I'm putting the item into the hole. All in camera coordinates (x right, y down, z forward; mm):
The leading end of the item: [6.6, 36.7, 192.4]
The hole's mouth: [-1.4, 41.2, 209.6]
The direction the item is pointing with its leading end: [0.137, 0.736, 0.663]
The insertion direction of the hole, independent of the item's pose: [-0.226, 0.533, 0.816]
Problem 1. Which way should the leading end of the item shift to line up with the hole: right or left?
Left
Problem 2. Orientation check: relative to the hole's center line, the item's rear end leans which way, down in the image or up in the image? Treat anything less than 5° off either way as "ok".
Up
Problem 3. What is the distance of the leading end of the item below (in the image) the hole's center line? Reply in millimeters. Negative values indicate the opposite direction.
+5.7
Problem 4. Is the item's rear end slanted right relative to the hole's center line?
No
